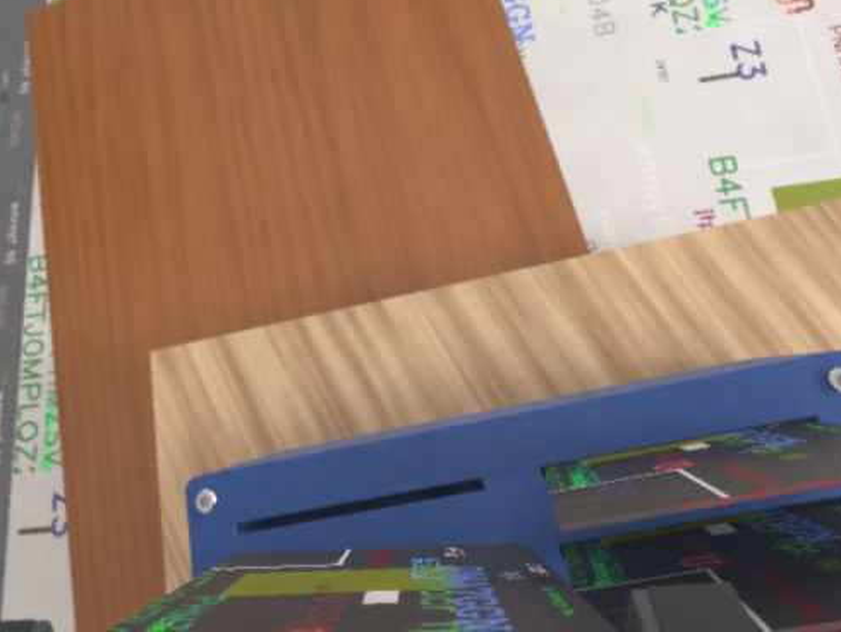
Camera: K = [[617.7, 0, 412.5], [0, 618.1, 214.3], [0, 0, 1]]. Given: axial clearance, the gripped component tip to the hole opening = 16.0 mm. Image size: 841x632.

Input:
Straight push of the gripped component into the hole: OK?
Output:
No. Tilt the gripped component's tail end 9° to the left and 5° toward the bottom of the picture, pivoting on its tip. Roll it 9° anticlockwise, as seen from its tail end. Shift the gripped component 9 mm to the left and 4 mm toward the top of the picture. Then slide it straight in.
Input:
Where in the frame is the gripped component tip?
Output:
x=380, y=550
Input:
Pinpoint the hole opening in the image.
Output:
x=356, y=507
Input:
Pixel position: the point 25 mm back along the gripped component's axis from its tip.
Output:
x=370, y=578
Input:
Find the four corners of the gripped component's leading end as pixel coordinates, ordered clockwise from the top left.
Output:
x=243, y=552, x=517, y=543, x=517, y=548, x=242, y=558
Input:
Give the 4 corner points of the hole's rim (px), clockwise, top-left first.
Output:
x=236, y=524, x=480, y=479, x=483, y=490, x=237, y=535
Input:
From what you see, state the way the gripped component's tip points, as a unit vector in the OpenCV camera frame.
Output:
[0.01, 0.35, 0.94]
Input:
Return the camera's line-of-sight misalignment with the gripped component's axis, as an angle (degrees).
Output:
9
